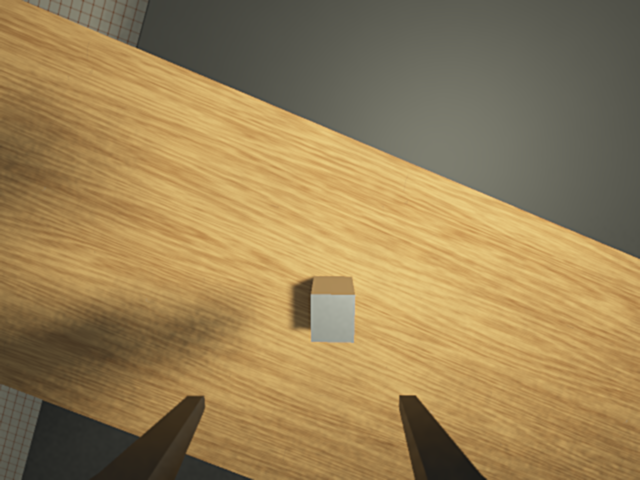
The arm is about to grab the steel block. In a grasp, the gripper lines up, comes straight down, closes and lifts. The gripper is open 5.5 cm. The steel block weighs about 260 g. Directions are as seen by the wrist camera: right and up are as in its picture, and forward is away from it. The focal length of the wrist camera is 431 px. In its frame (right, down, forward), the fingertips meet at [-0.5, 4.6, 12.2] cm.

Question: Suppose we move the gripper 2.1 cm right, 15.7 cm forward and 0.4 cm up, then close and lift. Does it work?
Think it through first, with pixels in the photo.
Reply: Open fingertips: [301, 304] and [386, 304]
Their height above the table: 2.4 cm
Way in: clear.
The fingers overlap it by 1.8 cm from their tips.
Width at the pads: 2.6 cm
Once gripped, the pads press on it head-on.
Weight: about 260 g
Center of mass: [332, 307], 0.3 cm horizontally from the middle of where it's gripped
The pads can hold that.
Answer: Yes
